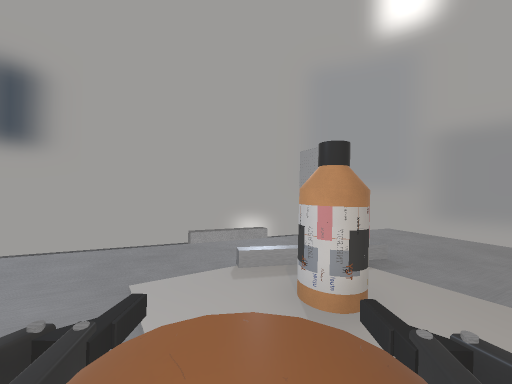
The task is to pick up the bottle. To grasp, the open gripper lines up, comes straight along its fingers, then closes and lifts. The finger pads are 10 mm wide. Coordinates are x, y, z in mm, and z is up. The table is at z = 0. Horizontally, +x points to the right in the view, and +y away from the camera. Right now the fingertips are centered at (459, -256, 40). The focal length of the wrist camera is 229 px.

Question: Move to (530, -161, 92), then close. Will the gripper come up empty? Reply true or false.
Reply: false

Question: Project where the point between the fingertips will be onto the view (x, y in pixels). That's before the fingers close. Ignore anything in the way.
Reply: (336, 196)

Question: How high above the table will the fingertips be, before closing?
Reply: 92 mm

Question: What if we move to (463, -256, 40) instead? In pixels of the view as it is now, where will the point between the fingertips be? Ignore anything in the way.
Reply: (262, 307)

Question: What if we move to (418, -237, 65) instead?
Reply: (181, 243)

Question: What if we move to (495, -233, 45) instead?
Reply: (318, 279)

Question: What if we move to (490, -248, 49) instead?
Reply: (315, 282)
